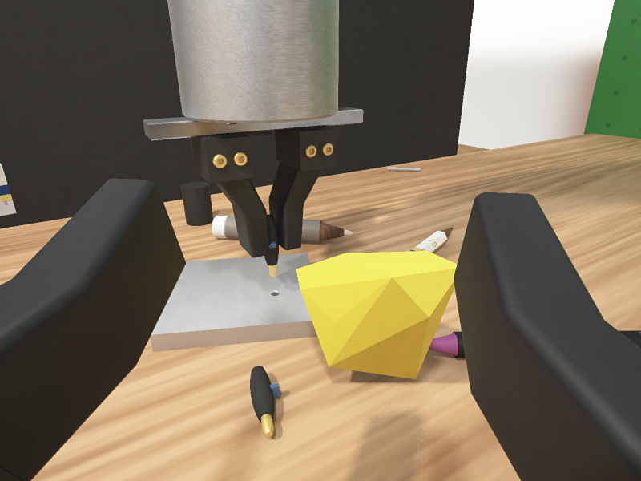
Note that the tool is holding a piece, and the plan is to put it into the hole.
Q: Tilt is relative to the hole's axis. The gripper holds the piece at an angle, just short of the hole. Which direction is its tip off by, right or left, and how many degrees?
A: Right, 2 degrees
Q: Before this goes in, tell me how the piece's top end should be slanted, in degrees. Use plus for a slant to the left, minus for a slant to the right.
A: -2°
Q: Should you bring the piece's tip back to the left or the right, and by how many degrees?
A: The left, 2°
